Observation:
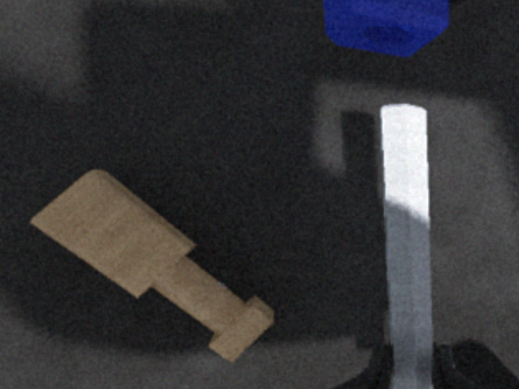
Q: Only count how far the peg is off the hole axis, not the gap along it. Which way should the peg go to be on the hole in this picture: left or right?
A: left

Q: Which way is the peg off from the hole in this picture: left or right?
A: right

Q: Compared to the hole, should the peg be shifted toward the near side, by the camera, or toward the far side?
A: Toward the near side, 3.7 mm.

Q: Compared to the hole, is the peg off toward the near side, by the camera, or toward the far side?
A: Toward the far side, 3.7 mm.

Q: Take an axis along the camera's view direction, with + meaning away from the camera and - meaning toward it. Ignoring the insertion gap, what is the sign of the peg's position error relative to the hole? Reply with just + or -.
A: +

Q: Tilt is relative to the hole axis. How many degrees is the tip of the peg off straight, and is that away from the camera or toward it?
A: 3°, away from the camera

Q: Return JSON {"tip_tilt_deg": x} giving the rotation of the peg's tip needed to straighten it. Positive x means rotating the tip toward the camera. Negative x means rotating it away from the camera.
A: {"tip_tilt_deg": 3}
